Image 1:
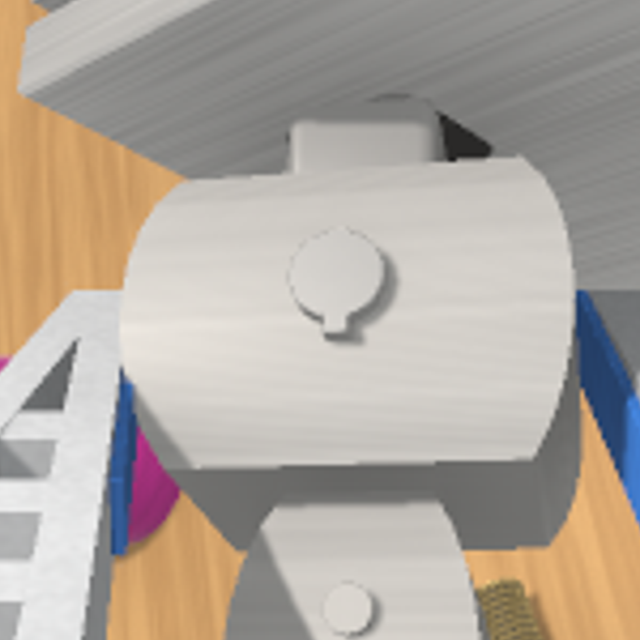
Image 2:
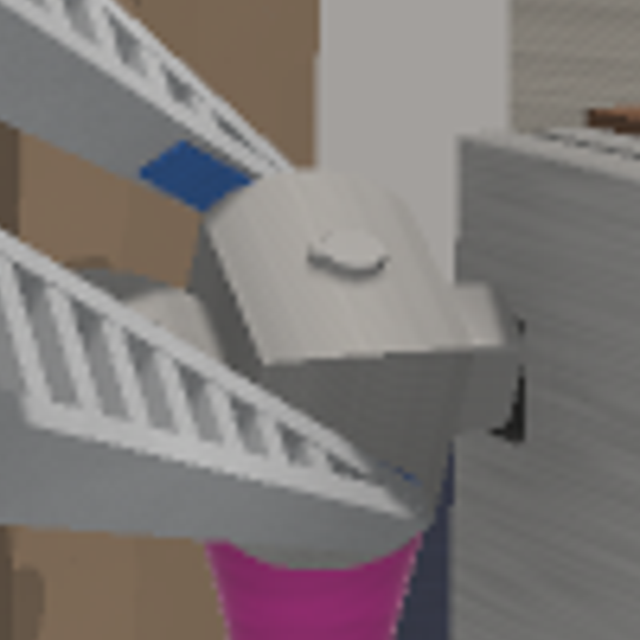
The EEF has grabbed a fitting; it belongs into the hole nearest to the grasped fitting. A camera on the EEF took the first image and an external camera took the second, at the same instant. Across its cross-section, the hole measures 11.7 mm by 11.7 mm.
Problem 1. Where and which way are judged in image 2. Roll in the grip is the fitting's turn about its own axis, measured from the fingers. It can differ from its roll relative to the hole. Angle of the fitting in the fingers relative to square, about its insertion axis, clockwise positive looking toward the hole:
-13°
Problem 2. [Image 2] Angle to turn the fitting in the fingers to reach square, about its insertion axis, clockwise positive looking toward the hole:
+13°
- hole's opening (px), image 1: (389, 144)
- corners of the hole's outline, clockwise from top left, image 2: (487, 308), (526, 320), (525, 447), (486, 432)
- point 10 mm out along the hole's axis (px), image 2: (401, 384)
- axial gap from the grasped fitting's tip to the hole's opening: 0.4 mm
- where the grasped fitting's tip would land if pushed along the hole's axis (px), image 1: (371, 132)
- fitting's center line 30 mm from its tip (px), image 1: (367, 548)
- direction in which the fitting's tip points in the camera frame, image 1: [0.05, -0.91, 0.41]
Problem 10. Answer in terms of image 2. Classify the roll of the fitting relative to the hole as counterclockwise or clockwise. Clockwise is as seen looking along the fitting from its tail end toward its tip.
clockwise
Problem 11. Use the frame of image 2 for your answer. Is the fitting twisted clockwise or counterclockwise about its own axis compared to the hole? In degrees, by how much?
clockwise, 32°
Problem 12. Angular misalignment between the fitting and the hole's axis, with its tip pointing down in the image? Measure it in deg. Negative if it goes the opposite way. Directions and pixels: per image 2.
0
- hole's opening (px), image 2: (506, 377)
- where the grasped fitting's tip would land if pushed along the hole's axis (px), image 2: (506, 354)
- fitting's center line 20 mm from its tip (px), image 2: (294, 369)
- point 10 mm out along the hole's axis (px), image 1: (384, 270)
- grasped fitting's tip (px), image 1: (371, 138)
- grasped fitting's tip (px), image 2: (502, 354)
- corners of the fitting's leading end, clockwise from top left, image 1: (291, 108), (432, 96), (446, 166), (316, 175)
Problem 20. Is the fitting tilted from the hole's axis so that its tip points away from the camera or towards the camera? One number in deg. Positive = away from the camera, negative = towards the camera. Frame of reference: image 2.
3
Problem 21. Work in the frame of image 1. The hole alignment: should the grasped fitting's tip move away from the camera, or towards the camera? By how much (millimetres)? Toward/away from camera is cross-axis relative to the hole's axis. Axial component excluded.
away, 1.7 mm
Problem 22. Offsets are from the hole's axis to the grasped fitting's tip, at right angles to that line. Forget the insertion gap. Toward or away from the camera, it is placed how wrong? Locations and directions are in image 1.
Too much toward the camera
